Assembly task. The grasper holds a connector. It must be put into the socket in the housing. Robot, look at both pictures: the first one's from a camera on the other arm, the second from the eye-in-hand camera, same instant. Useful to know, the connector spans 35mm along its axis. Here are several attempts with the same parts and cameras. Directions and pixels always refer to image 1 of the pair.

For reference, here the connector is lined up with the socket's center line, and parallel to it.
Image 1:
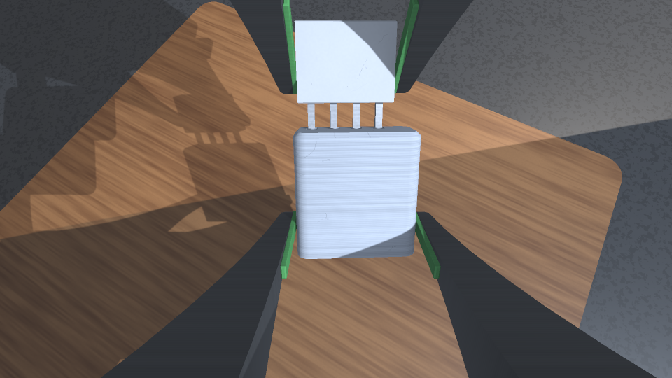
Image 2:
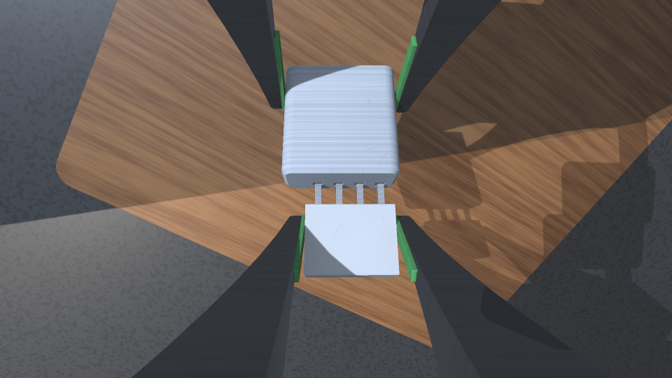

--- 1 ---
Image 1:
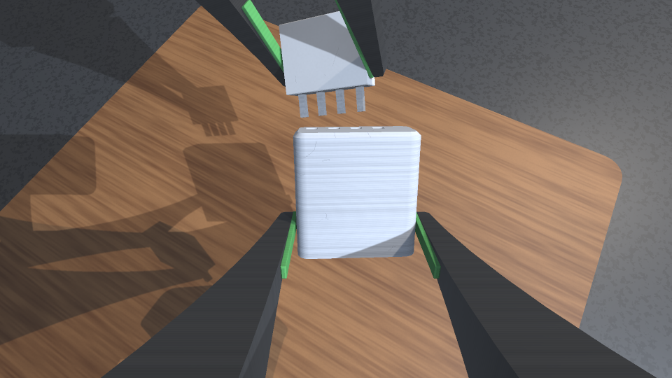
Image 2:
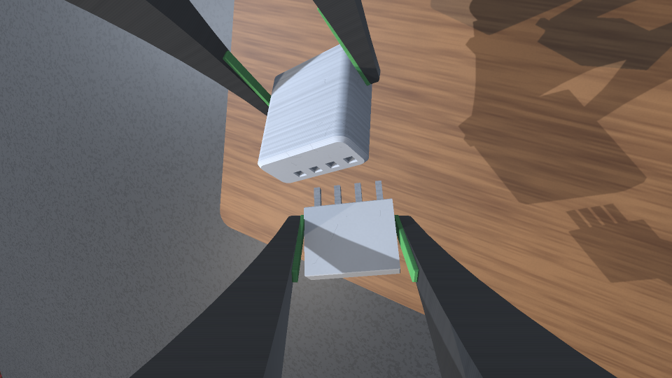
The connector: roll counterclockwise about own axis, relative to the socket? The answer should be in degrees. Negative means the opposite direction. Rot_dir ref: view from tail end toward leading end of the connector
-25.5
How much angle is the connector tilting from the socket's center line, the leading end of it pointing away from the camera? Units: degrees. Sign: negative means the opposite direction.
-5.8
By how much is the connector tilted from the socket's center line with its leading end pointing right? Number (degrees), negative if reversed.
4.8
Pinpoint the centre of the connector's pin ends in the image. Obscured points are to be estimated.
(332, 114)
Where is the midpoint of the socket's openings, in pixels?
(345, 128)
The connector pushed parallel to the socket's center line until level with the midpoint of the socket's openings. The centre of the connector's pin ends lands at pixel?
(332, 125)

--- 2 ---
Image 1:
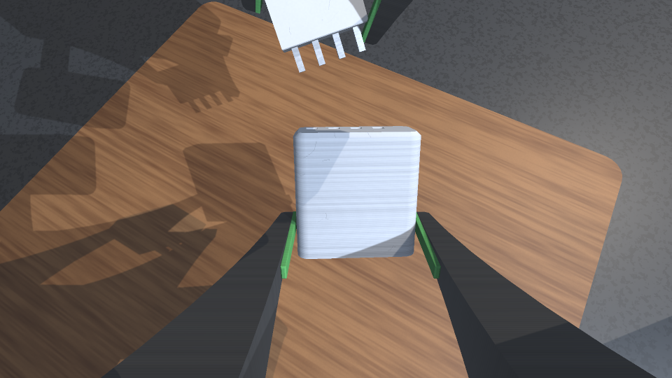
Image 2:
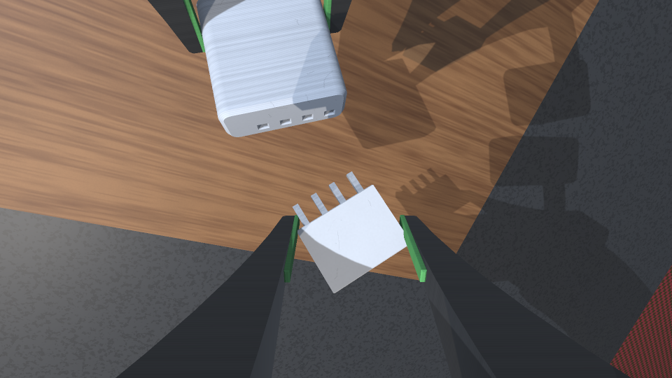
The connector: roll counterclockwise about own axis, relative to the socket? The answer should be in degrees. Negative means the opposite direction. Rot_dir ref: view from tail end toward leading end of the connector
2.0
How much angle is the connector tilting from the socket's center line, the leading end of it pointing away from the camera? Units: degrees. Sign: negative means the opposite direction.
0.8
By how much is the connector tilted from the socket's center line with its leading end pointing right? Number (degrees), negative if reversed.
17.7
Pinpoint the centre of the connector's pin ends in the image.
(332, 61)
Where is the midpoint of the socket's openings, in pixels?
(345, 128)
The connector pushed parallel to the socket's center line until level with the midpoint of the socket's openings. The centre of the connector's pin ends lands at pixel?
(332, 123)

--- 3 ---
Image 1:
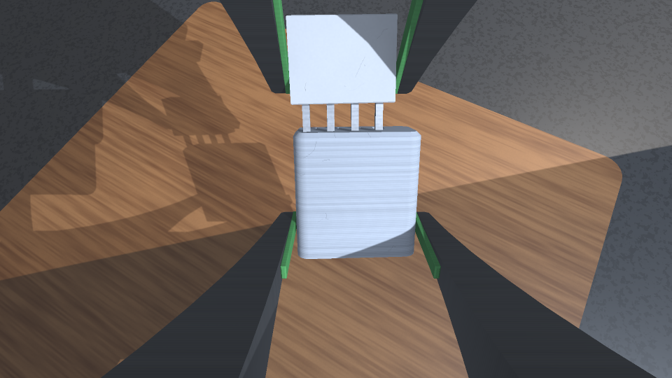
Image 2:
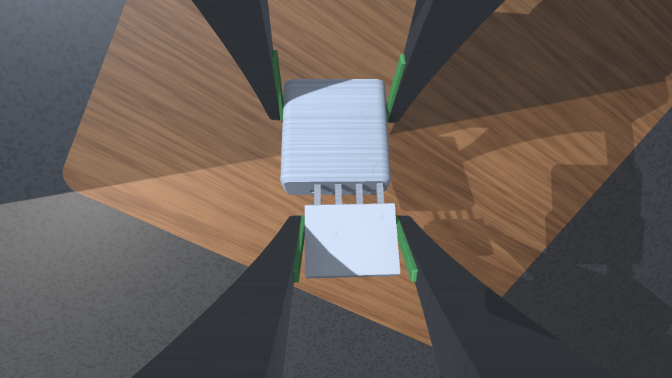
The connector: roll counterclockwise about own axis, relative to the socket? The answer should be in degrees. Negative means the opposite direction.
0.0
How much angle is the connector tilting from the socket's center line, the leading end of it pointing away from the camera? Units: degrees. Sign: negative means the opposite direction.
-0.3
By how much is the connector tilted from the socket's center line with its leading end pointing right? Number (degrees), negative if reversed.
0.9
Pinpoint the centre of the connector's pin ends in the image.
(342, 130)
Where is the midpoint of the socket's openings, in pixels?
(345, 128)
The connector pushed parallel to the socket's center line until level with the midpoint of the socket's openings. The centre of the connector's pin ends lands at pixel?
(342, 131)

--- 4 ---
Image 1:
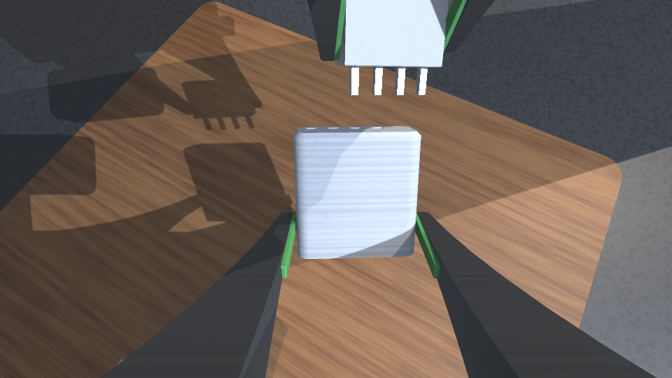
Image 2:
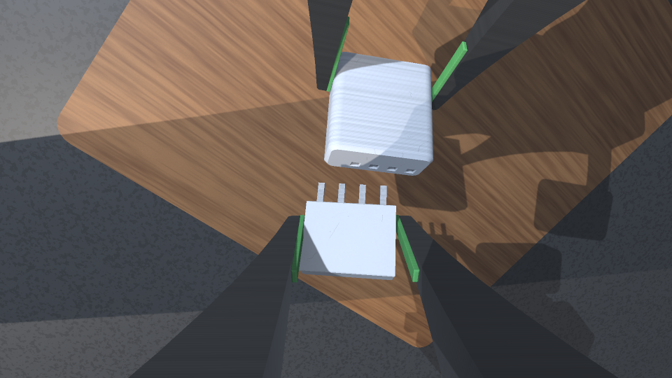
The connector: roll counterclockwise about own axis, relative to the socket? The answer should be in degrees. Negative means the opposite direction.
12.5
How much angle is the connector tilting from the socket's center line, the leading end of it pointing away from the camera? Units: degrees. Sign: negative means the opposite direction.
2.3
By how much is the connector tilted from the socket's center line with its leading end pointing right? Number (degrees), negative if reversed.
-1.2
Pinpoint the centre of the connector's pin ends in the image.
(387, 94)
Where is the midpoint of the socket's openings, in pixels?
(345, 128)
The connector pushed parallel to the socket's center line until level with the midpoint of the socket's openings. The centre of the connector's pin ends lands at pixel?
(386, 129)
